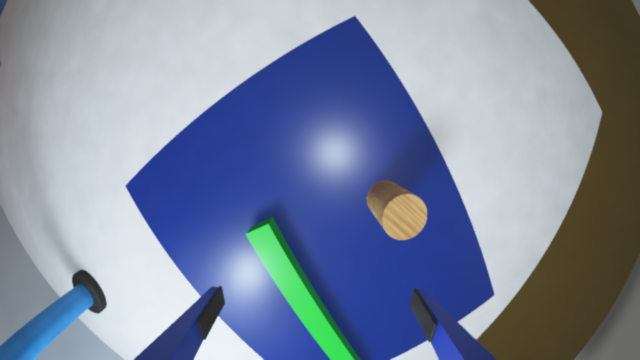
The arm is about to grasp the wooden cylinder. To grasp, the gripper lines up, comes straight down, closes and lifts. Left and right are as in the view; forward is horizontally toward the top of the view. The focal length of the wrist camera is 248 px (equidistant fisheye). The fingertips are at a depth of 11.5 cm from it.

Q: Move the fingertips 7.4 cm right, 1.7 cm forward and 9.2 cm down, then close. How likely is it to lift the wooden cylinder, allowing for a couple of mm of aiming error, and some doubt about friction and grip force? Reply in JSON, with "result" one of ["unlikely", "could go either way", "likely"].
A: {"result": "likely"}

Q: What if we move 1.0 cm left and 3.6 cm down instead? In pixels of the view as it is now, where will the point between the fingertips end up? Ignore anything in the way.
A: [302, 266]

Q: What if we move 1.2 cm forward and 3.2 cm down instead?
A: [317, 254]

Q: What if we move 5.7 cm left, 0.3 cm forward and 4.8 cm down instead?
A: [235, 251]

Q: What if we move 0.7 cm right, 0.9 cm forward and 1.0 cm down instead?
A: [331, 277]

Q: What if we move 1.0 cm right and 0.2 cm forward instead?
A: [338, 298]

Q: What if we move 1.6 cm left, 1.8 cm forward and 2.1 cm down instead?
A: [289, 252]

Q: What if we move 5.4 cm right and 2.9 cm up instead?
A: [440, 330]

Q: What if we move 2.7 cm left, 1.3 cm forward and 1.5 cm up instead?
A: [255, 296]
